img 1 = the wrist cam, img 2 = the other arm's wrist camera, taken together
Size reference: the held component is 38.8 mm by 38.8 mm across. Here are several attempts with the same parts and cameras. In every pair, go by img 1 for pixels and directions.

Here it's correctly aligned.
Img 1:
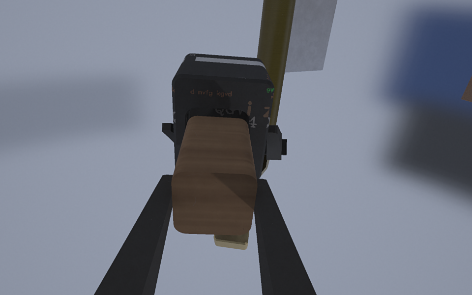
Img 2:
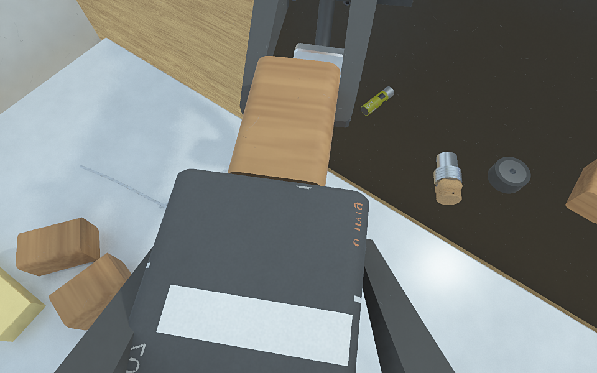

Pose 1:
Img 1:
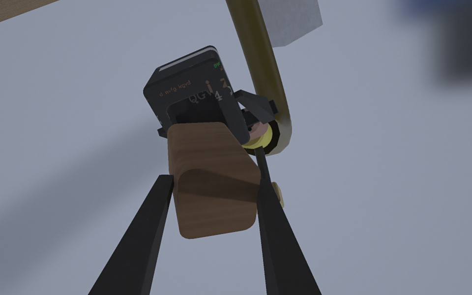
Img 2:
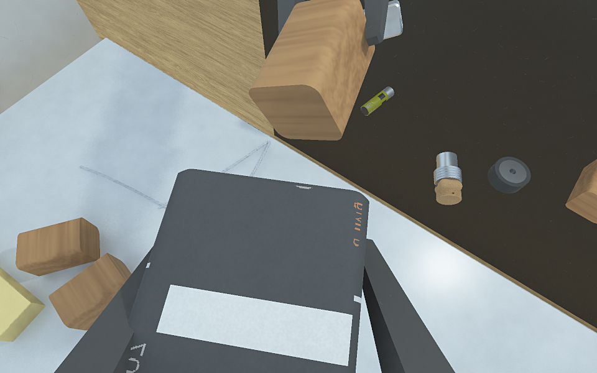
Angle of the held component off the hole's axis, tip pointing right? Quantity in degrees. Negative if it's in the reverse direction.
-11
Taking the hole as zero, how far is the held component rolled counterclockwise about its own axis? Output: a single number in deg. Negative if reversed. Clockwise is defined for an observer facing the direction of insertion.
-26
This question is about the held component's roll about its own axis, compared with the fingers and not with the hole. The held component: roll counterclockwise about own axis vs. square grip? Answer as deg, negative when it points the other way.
+1
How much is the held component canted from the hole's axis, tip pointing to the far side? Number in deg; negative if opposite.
+5
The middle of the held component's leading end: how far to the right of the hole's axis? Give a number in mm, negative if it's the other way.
0
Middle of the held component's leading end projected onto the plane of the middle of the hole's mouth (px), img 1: [198, 119]
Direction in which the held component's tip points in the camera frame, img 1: [-0.30, -0.41, 0.86]

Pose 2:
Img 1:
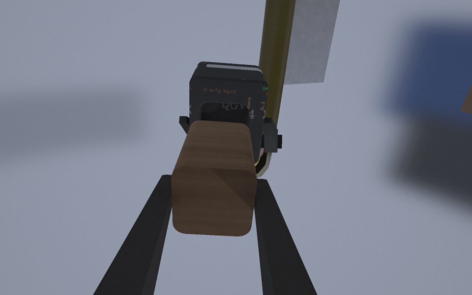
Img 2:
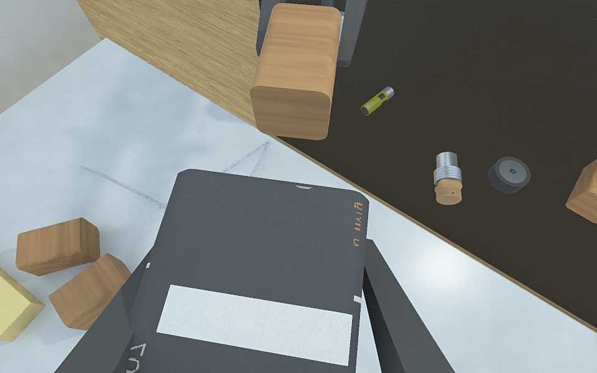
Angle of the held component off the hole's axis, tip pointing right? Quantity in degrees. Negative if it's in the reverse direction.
+1
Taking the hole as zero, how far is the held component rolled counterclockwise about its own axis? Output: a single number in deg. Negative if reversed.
0
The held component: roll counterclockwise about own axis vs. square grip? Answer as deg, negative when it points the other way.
0
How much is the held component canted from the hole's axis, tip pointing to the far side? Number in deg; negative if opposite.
+2
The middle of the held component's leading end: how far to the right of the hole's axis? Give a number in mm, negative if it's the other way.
-3
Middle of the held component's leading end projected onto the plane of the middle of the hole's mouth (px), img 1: [221, 116]
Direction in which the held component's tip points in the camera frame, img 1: [-0.01, -0.43, 0.90]

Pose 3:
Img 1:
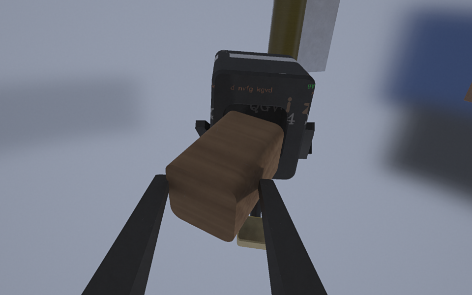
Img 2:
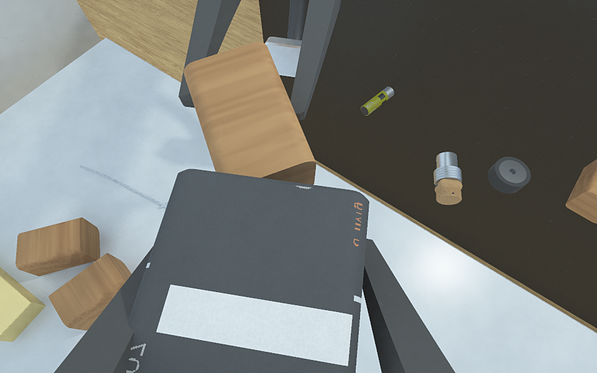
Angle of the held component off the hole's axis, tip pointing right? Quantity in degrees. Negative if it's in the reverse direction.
+30
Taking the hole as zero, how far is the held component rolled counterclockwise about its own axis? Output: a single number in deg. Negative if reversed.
0
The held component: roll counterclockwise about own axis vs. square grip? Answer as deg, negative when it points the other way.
+2
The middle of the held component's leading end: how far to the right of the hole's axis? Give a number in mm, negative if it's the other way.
-2
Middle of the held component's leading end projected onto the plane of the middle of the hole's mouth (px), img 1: [250, 134]
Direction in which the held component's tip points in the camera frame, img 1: [0.47, -0.52, 0.71]

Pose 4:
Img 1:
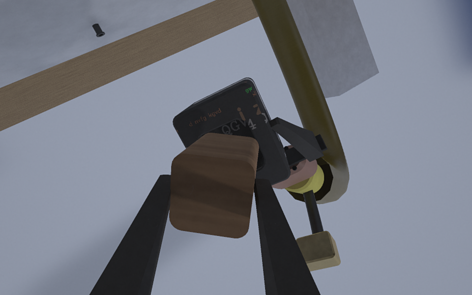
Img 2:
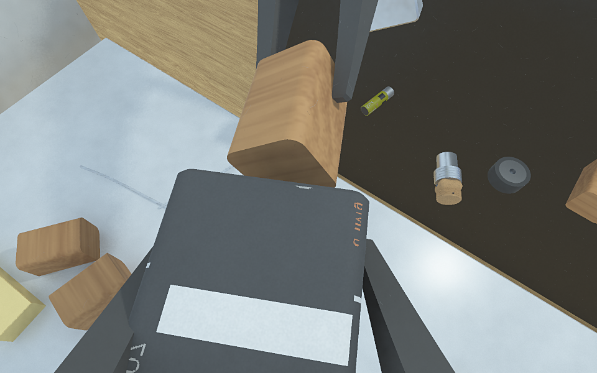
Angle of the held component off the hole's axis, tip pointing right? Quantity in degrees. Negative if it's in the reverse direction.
+4
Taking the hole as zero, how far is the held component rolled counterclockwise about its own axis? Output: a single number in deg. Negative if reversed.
-31
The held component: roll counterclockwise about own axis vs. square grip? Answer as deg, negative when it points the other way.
-2
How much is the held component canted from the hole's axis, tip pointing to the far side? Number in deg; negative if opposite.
+5
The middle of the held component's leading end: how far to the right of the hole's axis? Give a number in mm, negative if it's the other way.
0
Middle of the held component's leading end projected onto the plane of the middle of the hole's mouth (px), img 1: [230, 153]
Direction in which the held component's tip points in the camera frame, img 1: [0.11, -0.21, 0.97]

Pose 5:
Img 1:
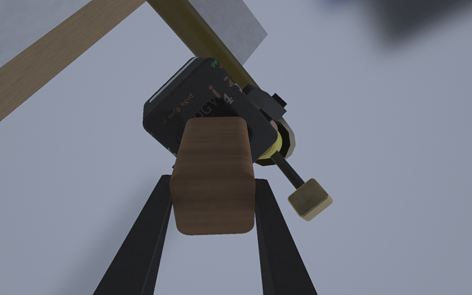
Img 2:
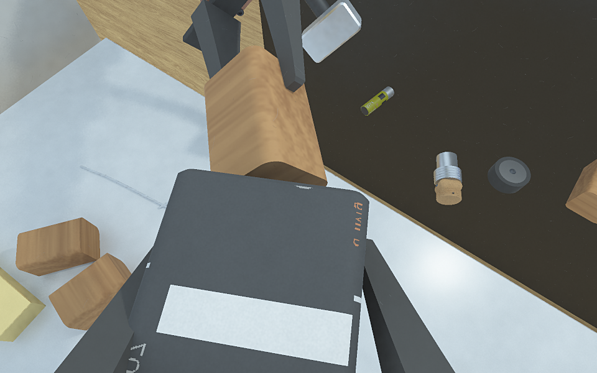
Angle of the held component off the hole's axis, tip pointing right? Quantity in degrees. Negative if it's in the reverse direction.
+15
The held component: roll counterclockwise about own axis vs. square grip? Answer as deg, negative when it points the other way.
+5
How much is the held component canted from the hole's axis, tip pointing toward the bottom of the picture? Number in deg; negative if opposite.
-12
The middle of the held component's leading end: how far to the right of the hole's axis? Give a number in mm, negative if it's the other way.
-2
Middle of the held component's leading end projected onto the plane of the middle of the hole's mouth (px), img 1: [213, 139]
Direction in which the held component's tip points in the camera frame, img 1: [-0.03, -0.51, 0.86]
